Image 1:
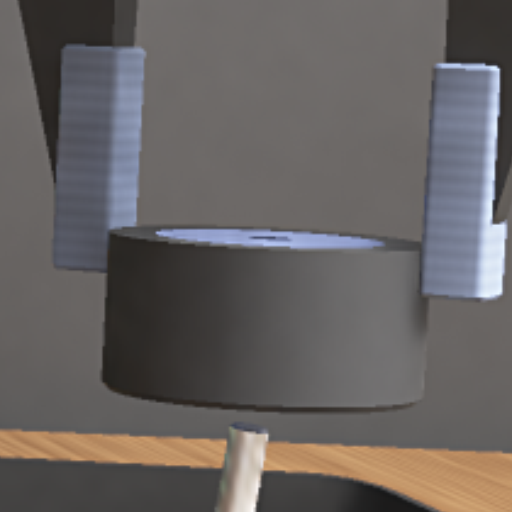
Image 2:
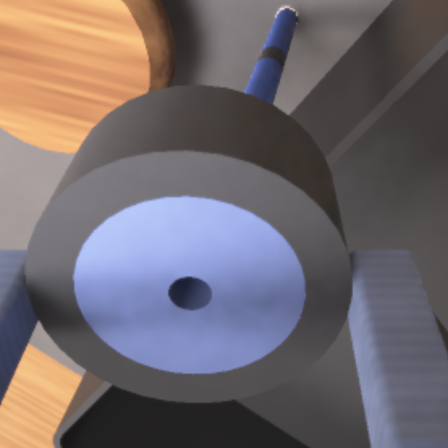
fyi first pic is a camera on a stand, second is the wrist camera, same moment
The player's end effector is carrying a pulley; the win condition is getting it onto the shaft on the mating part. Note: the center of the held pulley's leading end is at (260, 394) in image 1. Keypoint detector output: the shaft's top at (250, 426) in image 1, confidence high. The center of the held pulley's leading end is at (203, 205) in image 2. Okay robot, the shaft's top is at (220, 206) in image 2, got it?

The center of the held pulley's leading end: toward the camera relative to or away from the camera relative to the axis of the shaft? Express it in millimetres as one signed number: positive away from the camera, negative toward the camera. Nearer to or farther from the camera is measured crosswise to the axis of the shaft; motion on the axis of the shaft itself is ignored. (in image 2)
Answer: -2.1
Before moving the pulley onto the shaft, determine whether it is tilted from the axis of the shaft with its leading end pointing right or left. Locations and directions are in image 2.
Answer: left
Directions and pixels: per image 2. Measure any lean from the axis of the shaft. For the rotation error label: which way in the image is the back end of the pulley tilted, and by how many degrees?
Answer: Right, 8°
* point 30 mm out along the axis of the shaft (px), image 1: (295, 179)
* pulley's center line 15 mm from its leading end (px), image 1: (268, 267)
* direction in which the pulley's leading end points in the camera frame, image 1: [-0.04, 0.99, 0.15]
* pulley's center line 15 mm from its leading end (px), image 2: (193, 274)
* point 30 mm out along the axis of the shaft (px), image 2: (167, 354)
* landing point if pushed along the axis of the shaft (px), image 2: (209, 189)
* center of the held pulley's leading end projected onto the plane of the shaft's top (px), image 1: (254, 431)
